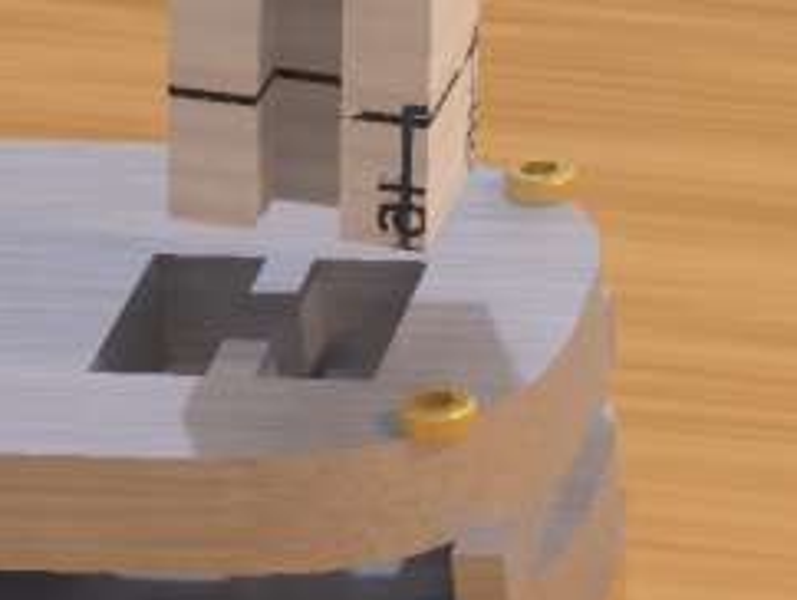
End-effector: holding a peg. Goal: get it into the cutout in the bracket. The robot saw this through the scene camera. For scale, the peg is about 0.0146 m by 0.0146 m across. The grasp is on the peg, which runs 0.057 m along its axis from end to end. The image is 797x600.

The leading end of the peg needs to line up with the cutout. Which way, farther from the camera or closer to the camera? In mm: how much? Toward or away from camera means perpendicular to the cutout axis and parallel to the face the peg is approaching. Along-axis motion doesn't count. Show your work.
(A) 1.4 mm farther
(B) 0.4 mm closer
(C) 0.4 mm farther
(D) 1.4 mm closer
Bottom at [324, 190], cutout at [261, 315]
Gap along the axis ≈ 8.1 mm
Pushed straight in, it lands at [338, 319]
Its miss has a component of 9.8 px closer to the camera
Scale that way ≈ 7.09 px/mm
Offset = 9.8 / 7.09 = 1.4 mm
=> A

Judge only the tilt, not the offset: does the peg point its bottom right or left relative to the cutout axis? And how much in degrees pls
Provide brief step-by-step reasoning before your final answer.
Bottom at [324, 190]
10 mm back along its center line: [326, 23]
If it were straight, that would be at [306, 24]
The difference has a component of 20.7 px right
At about 17.91 px/mm, that's 20.7 / 17.91 = 1.2 mm
Its tail end leans asin(1.2 / 10) = 7° that way, so its bottom points left
=> left, 7 deg

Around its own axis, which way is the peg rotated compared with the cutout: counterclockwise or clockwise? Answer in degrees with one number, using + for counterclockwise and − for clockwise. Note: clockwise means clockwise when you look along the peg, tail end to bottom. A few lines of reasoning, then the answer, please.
Across its bottom, its midline runs from [197, 173] to [450, 206]
Matched to the cutout, that would run from [197, 173] to [450, 206]
So it's rolled about 0°
=> 0

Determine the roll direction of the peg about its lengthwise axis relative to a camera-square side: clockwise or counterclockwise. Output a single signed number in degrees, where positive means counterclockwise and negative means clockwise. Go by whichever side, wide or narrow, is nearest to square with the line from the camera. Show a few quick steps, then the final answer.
Across its bottom, its midline runs from [197, 173] to [450, 206]
Square to the camera, that would run from [194, 183] to [452, 196]
So it's rolled about 12° clockwise
=> -12

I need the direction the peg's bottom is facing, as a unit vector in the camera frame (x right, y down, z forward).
[-0.12, 0.85, 0.52]

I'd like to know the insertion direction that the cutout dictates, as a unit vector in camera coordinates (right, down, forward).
[-0.01, 0.83, 0.56]

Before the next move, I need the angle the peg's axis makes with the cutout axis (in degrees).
7 deg
